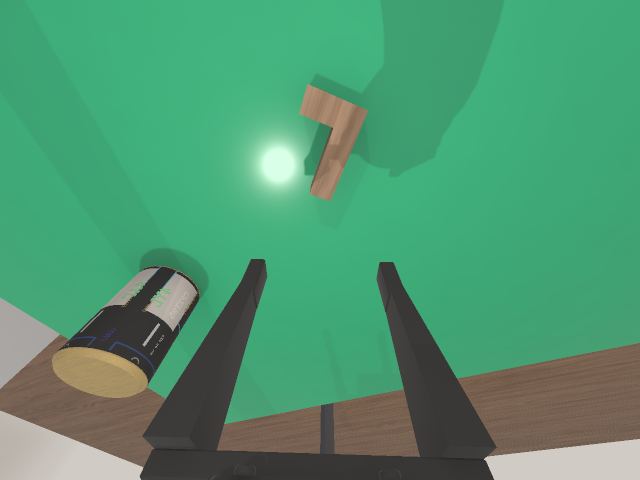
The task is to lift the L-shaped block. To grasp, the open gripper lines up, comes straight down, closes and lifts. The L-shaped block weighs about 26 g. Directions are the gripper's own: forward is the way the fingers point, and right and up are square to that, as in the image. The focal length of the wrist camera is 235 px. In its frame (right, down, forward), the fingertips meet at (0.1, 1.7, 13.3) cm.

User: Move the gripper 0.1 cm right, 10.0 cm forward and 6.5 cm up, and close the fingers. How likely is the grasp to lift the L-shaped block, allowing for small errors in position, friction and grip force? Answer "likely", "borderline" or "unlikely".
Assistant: likely

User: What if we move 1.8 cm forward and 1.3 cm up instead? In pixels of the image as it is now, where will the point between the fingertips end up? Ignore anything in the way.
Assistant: (322, 234)

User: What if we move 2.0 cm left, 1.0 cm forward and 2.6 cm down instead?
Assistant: (290, 289)
